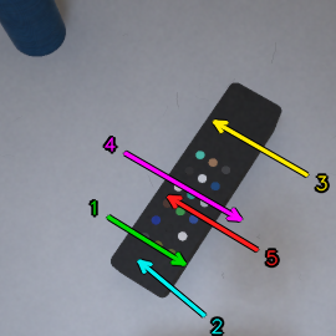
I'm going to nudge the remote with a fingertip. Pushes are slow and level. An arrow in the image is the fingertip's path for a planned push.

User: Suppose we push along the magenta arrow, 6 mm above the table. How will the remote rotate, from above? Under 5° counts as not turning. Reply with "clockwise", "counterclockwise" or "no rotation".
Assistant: counterclockwise
